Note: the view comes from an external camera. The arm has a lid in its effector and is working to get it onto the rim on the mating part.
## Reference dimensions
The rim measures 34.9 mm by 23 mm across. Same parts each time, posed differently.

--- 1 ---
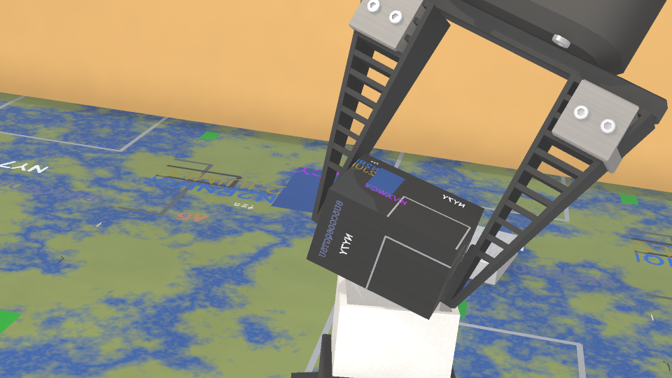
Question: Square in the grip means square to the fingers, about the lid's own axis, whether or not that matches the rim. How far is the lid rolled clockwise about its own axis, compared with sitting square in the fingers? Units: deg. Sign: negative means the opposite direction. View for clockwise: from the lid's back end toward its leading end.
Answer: -10.8
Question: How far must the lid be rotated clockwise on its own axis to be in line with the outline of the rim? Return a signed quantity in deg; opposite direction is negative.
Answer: -22.8
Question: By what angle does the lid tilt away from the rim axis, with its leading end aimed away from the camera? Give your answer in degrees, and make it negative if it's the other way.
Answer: 10.0
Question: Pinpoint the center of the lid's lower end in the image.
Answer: (383,267)

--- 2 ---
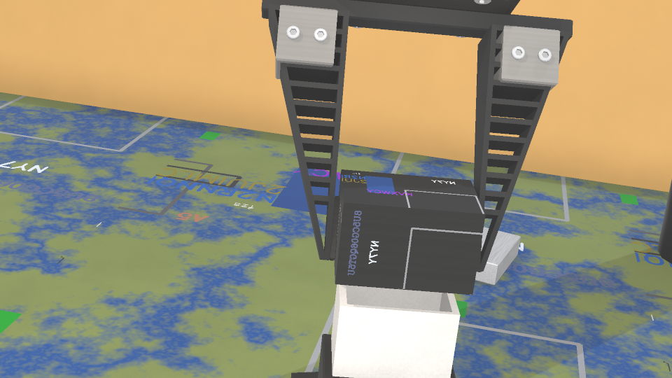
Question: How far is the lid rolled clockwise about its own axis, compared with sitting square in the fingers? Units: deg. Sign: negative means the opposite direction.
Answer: 0.0
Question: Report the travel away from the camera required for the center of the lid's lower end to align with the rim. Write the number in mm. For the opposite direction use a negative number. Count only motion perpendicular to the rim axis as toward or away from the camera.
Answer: 0
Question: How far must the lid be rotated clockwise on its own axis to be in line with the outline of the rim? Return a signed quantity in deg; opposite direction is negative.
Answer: 0.0
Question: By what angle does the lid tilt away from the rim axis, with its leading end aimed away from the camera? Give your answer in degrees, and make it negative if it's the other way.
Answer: 0.0
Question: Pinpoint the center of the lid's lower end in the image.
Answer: (400,269)
